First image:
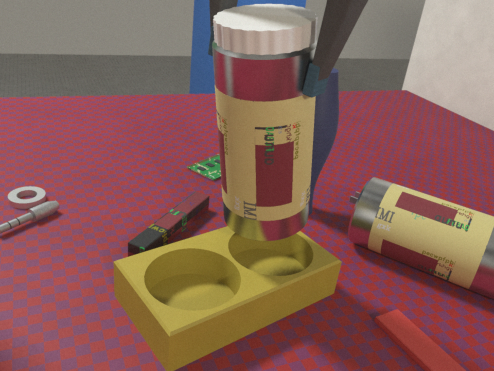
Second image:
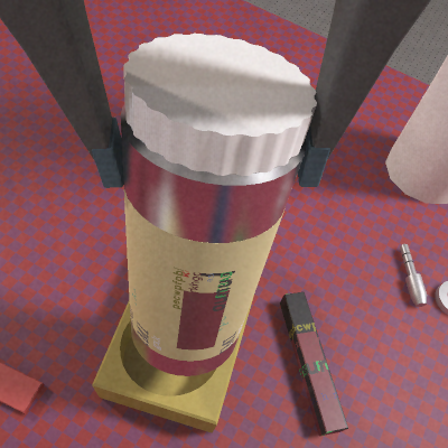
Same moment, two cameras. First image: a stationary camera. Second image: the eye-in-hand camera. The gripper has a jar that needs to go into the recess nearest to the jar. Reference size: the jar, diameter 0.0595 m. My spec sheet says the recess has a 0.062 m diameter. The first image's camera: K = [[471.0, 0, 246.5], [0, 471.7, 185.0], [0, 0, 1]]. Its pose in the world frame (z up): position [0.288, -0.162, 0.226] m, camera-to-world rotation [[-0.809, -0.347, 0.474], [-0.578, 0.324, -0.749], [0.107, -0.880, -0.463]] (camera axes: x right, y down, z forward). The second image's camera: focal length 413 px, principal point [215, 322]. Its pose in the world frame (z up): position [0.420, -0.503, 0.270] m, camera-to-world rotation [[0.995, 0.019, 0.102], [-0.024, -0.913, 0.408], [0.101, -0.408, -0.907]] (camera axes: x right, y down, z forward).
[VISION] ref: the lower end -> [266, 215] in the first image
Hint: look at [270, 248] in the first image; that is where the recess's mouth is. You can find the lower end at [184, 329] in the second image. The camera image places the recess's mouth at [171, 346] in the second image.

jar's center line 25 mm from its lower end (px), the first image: [265, 186]
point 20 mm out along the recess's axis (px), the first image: [274, 225]
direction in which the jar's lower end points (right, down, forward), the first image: [0.03, 0.83, 0.56]
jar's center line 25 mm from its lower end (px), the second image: [188, 303]
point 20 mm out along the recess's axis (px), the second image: [171, 334]
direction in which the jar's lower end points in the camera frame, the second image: [-0.14, 0.55, 0.82]
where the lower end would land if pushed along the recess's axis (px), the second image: [183, 345]
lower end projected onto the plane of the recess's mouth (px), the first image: [261, 244]
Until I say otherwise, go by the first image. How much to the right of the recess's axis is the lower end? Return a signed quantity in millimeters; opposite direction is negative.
-6.9
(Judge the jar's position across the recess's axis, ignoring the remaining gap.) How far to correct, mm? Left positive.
-6.9 mm
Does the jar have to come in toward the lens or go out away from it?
in
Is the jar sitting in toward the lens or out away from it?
out
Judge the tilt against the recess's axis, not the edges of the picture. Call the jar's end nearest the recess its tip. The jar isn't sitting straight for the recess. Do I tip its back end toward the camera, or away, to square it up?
Away
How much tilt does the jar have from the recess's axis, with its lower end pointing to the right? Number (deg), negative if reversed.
7
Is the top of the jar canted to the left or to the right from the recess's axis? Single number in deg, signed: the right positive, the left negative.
-7
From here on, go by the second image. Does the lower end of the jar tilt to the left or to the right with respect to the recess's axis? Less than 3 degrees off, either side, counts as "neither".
neither
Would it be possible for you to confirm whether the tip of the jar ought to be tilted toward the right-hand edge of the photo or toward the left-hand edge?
It ought to be tilted toward the right-hand edge.
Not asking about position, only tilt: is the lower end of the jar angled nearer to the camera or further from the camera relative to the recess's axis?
nearer
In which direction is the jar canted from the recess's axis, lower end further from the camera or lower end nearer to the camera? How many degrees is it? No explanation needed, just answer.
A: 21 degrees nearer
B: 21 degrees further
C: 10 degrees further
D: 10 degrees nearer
D
